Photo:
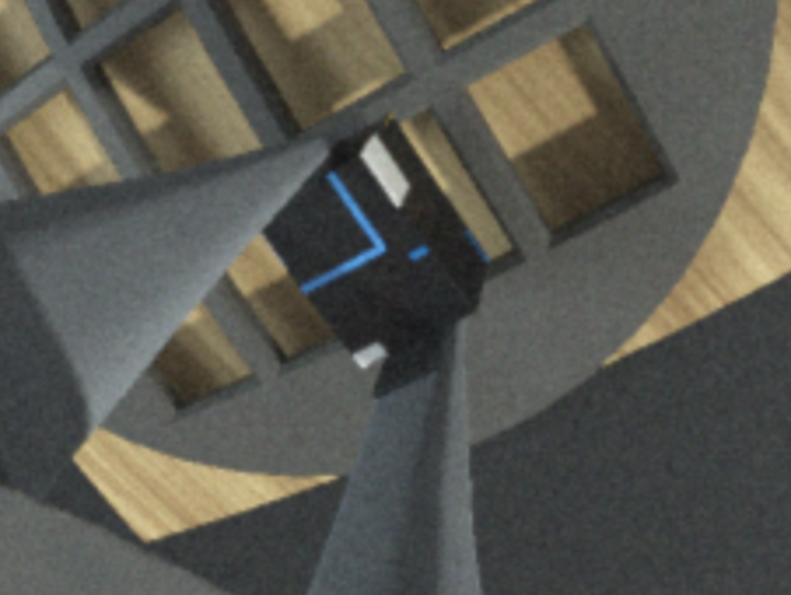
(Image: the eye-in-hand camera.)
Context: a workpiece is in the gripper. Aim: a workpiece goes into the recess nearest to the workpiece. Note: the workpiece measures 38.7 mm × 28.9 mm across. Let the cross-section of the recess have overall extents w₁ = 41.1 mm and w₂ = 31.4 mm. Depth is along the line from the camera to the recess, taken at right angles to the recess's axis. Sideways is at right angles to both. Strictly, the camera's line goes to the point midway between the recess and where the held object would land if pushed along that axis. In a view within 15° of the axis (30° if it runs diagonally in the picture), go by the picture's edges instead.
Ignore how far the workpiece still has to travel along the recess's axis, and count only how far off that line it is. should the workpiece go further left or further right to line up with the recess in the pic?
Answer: further right
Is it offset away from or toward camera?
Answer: Toward
